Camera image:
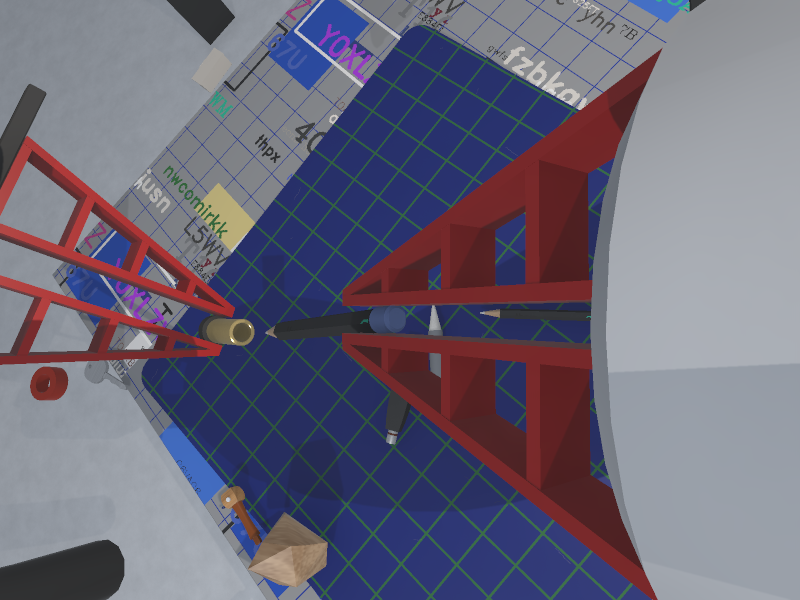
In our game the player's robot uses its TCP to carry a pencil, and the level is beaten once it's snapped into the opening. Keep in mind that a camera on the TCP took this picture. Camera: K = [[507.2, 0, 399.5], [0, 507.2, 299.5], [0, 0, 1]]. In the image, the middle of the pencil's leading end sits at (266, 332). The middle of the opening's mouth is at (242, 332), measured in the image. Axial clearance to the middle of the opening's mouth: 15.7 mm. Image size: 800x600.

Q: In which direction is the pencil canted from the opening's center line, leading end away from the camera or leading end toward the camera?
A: away
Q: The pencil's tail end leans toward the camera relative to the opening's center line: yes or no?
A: yes
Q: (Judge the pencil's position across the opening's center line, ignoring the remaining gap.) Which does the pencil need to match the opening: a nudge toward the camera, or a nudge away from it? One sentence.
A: It needs a nudge toward the camera.
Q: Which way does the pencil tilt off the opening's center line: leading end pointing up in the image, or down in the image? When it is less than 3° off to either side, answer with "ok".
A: down
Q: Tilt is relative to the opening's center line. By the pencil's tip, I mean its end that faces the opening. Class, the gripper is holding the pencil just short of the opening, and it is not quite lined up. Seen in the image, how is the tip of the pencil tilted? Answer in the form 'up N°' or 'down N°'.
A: down 4°
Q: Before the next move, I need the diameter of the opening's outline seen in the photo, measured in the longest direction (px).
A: 19
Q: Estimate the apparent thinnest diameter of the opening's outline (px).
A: 18
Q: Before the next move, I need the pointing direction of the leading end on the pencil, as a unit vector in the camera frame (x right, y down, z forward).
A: [-0.60, 0.09, 0.79]
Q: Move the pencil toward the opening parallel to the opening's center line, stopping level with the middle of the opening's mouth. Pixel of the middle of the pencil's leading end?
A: (249, 331)
